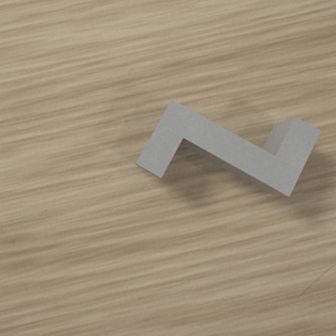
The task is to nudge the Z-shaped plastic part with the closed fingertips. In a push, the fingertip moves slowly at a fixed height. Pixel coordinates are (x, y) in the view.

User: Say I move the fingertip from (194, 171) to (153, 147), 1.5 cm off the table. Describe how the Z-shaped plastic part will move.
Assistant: It slides, and turns clockwise by about 10° (seen from above).
